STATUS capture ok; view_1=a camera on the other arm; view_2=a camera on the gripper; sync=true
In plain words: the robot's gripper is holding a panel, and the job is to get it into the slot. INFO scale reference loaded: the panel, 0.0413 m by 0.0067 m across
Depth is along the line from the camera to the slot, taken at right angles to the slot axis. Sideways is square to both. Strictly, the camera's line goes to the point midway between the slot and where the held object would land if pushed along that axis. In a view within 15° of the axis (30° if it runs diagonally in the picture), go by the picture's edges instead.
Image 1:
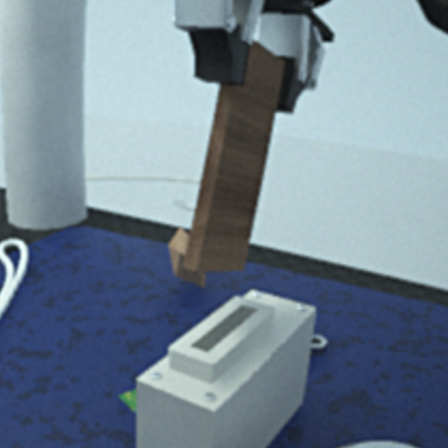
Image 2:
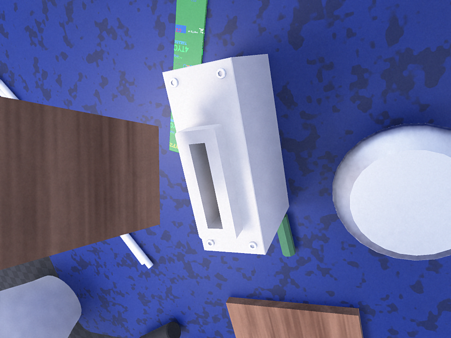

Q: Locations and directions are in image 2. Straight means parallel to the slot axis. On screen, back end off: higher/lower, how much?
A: Higher, 16.2°
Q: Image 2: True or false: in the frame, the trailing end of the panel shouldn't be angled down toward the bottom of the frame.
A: False
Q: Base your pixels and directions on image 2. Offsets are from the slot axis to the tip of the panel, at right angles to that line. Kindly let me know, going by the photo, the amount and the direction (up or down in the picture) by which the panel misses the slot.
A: Up, 18.6 mm
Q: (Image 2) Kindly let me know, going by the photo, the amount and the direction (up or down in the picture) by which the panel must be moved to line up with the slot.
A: Down, 18.6 mm
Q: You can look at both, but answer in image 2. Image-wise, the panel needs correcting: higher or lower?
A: Lower
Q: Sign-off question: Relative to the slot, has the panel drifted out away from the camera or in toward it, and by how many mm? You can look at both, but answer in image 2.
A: Out away from the camera, 6.1 mm
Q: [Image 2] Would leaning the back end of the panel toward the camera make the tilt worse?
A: Yes
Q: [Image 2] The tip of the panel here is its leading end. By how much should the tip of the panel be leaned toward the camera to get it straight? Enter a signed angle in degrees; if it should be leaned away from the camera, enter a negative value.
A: 10.7°
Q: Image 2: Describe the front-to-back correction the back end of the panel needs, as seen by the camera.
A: Leaning away from the camera
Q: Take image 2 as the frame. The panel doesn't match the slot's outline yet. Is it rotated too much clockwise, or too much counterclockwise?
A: It's rotated too much clockwise.
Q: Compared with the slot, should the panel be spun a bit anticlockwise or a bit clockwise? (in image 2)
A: anticlockwise
